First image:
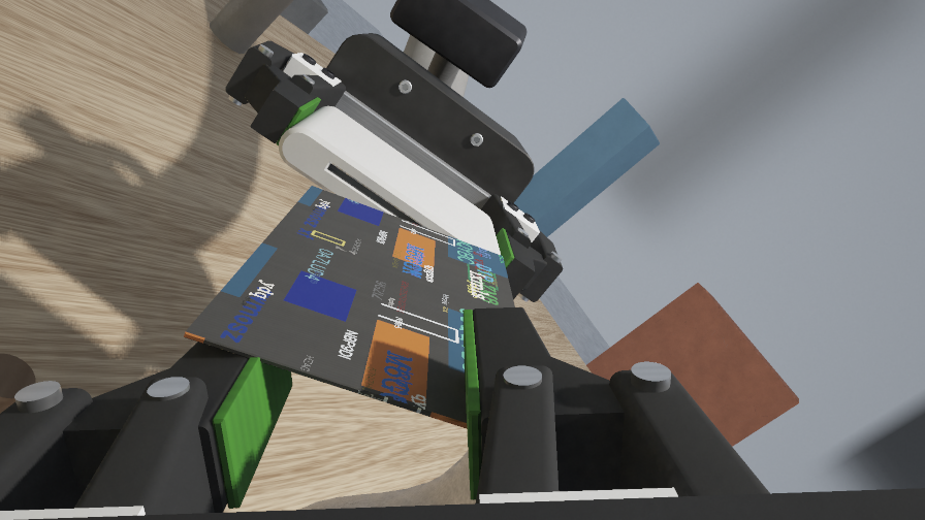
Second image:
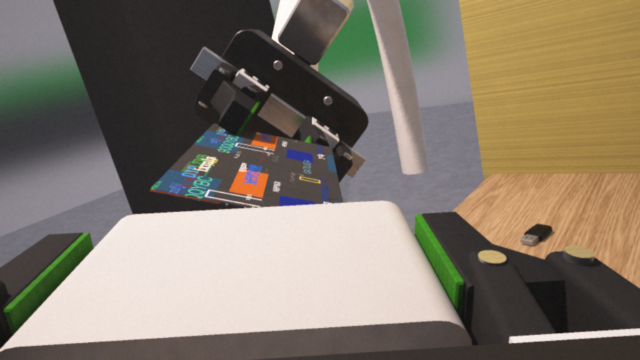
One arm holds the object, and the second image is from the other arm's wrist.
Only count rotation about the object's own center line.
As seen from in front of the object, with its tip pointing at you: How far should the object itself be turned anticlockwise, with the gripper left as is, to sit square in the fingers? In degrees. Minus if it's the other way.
-23.0

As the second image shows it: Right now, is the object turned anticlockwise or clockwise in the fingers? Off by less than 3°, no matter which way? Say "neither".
anticlockwise
